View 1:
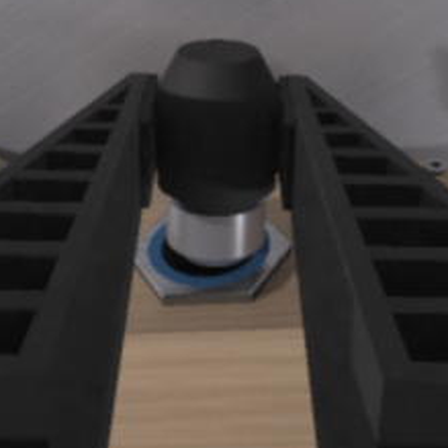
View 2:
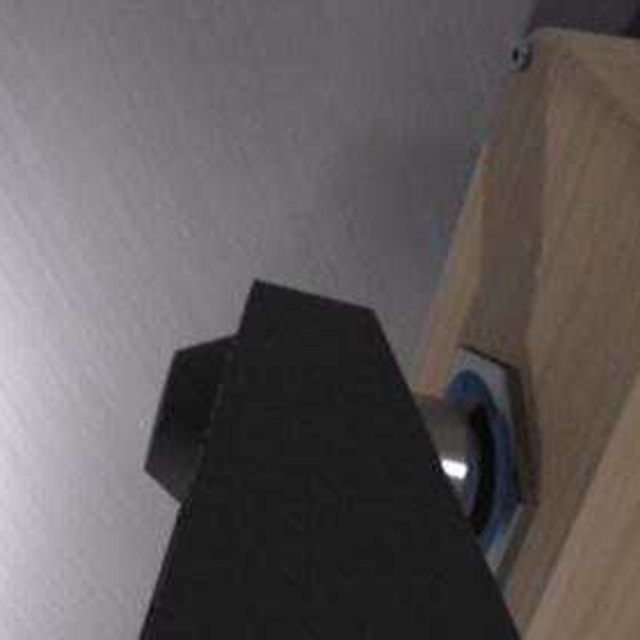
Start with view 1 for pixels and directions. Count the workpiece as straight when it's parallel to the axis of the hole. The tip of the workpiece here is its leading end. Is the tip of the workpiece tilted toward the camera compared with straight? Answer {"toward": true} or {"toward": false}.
{"toward": true}
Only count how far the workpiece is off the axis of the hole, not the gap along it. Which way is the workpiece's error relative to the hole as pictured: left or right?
Right
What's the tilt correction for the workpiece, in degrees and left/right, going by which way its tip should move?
6° right
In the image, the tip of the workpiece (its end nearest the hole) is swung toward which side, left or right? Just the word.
left
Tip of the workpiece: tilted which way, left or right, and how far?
6° to the left
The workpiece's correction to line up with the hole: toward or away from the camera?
Away
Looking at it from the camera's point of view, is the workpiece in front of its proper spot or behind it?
front
